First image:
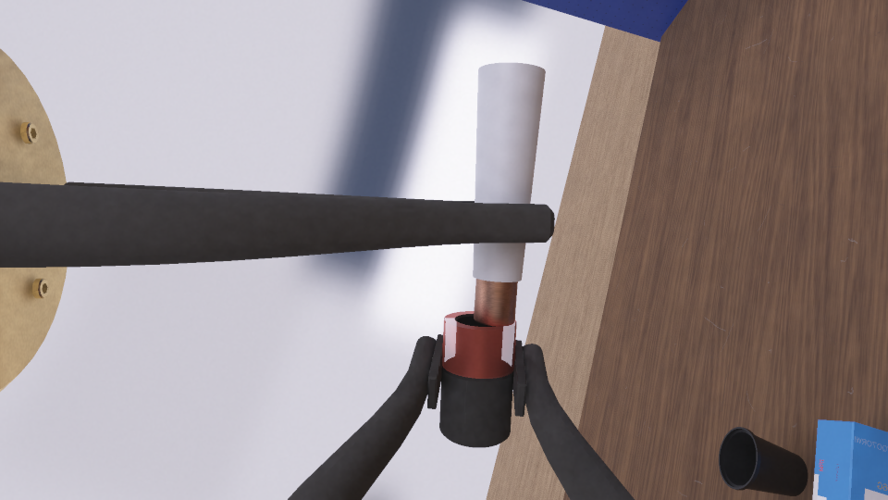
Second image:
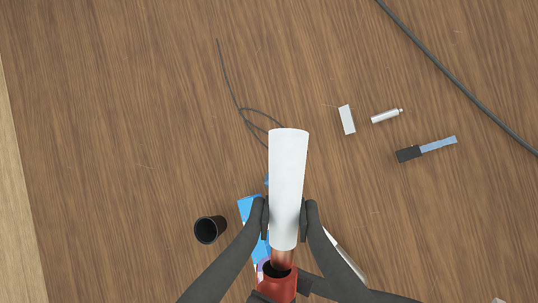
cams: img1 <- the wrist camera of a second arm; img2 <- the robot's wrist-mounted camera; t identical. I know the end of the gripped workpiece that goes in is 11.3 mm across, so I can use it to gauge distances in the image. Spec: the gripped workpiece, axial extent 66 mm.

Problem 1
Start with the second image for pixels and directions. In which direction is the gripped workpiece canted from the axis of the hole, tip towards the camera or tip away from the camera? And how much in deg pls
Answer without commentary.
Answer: towards, 1.0 degrees
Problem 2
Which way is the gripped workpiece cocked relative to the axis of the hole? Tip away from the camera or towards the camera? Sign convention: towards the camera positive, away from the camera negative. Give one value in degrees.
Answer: 1.0
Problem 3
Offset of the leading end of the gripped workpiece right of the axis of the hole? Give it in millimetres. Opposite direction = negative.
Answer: 2
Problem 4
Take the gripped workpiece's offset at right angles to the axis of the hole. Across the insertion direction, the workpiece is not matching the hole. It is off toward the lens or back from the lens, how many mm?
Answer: Back from the lens, 3 mm.
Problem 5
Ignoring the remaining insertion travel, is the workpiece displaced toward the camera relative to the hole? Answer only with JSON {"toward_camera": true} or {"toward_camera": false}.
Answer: {"toward_camera": false}
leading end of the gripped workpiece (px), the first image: (494, 320)
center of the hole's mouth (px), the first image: (480, 319)
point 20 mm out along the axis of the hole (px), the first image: (483, 248)
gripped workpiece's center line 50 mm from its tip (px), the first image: (507, 135)
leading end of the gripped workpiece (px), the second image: (281, 263)
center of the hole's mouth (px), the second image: (276, 268)
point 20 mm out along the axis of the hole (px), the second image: (278, 232)
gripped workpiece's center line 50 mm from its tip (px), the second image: (286, 168)
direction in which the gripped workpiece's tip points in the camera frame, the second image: [-0.03, 0.96, 0.29]
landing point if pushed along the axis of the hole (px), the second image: (281, 264)
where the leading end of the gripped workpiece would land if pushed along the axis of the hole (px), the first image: (493, 321)
